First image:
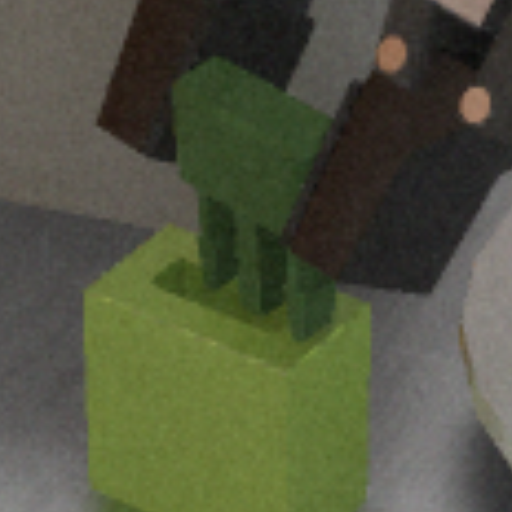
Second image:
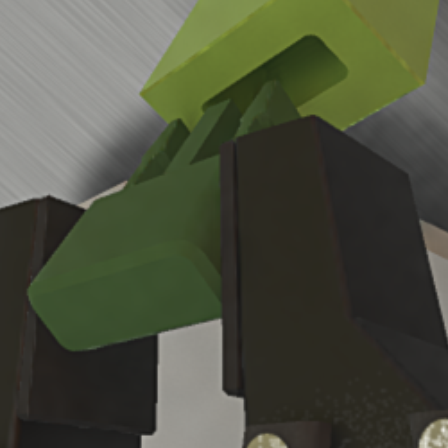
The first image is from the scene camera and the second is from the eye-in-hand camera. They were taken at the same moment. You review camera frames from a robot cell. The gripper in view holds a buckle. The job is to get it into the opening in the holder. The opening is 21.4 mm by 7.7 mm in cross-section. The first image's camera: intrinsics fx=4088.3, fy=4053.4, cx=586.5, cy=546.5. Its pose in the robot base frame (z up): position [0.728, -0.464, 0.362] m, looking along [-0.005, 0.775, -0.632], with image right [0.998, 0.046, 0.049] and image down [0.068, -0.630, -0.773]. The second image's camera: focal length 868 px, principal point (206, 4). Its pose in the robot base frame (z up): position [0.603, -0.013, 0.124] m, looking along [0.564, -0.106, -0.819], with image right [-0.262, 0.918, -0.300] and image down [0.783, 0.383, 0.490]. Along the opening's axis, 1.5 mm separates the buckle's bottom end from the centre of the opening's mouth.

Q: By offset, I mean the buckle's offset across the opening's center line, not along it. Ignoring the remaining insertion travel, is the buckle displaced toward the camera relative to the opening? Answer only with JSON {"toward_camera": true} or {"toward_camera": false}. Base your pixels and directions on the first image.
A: {"toward_camera": true}
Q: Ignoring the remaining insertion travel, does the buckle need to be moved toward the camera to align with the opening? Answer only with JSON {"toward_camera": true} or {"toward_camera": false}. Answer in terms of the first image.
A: {"toward_camera": false}
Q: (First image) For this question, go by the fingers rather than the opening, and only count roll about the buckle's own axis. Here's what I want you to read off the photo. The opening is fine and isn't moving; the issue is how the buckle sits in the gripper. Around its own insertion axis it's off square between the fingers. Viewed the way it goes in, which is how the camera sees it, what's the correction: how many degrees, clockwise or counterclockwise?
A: 3 degrees clockwise
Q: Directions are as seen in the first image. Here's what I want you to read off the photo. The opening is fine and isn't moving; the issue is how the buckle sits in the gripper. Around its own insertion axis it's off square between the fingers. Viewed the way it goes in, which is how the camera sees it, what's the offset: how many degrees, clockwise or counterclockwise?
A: 3 degrees counterclockwise
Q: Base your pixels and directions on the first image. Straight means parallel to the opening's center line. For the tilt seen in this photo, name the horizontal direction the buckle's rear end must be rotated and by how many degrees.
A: Right, 3°
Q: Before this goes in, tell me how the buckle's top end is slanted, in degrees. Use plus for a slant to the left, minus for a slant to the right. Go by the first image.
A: +3°
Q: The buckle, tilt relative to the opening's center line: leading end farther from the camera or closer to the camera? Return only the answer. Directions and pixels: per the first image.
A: farther
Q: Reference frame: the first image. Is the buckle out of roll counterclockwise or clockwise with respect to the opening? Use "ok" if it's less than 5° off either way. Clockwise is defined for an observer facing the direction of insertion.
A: clockwise
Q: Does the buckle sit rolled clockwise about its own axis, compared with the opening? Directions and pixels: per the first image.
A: yes
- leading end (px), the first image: (268, 303)
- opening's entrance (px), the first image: (226, 295)
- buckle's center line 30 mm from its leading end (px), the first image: (258, 127)
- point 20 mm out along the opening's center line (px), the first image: (226, 174)
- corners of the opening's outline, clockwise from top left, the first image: (146, 282), (179, 256), (307, 308), (275, 335)
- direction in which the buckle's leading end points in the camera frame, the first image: [-0.01, 0.73, 0.69]
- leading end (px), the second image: (234, 121)
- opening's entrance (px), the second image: (271, 91)
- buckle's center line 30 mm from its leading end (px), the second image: (139, 276)
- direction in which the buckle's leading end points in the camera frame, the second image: [0.36, -0.43, 0.83]
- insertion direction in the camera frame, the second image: [0.30, -0.49, 0.82]
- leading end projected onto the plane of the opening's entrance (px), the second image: (237, 114)
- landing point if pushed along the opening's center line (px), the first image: (268, 311)
